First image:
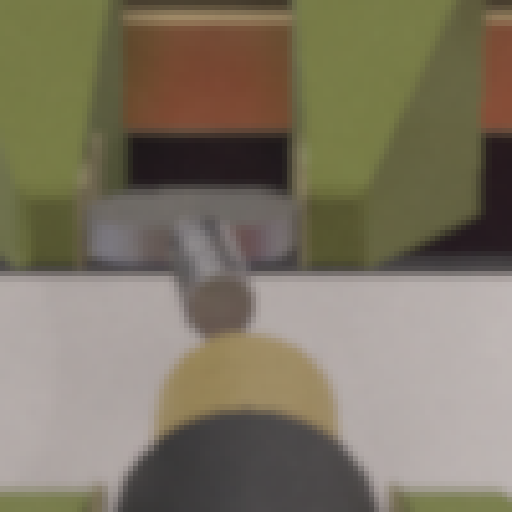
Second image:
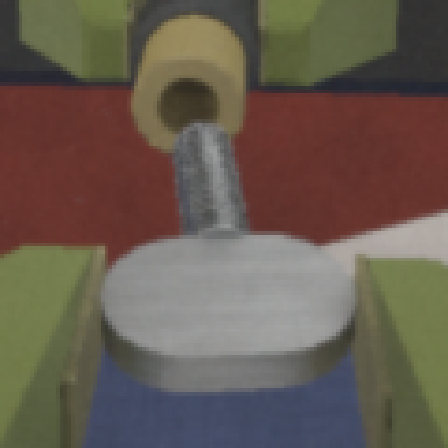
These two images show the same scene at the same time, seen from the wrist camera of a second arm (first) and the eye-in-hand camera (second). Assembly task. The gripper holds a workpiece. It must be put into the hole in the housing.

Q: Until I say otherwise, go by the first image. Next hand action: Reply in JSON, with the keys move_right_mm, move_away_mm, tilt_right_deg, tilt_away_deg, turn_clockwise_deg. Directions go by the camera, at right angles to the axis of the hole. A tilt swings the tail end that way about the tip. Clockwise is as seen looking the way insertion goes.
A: {"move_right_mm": 1.7, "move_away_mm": 1.5, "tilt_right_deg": 7, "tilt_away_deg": -6, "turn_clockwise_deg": 0}
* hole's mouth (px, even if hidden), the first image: x=246, y=413
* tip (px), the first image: x=220, y=307
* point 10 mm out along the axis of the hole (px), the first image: x=246, y=338
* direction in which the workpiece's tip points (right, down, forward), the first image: [0.13, 0.13, -0.98]
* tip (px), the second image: x=202, y=147
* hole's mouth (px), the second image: x=188, y=107
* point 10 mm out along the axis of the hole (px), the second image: x=182, y=155
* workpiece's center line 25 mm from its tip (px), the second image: x=237, y=363
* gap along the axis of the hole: 11.4 mm
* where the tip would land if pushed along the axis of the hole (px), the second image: x=206, y=93
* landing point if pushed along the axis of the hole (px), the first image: x=217, y=389
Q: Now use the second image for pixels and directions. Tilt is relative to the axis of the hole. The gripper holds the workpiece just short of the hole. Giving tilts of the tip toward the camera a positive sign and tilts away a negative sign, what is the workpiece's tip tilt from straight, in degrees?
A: +5°
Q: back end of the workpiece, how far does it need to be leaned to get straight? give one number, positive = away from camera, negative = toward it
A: -5°
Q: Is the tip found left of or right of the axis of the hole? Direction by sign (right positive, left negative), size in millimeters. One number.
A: 1.6
